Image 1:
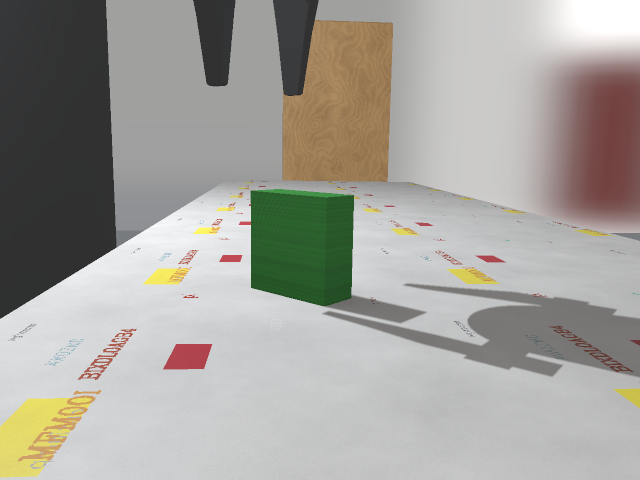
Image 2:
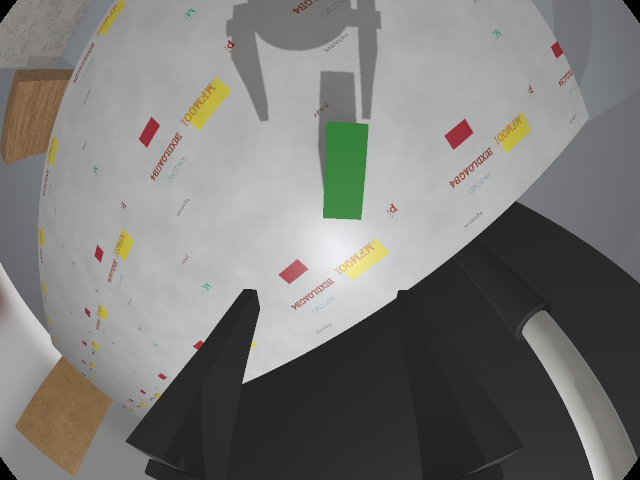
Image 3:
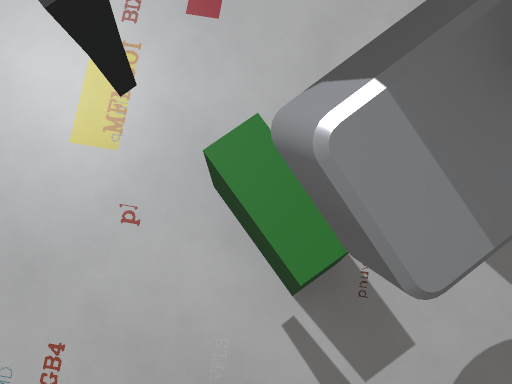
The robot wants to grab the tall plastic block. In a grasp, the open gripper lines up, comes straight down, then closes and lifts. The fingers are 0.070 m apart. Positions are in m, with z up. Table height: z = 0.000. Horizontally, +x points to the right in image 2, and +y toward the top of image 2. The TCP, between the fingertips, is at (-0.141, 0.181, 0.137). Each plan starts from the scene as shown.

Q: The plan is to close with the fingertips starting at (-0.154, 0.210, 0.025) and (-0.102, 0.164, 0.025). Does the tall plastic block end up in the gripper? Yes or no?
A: No

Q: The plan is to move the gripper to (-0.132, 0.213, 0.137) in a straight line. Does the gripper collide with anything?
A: No.

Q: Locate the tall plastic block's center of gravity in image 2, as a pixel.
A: (342, 165)

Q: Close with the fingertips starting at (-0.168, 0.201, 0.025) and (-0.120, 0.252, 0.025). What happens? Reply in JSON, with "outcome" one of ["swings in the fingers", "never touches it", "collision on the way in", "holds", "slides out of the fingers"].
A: {"outcome": "collision on the way in"}
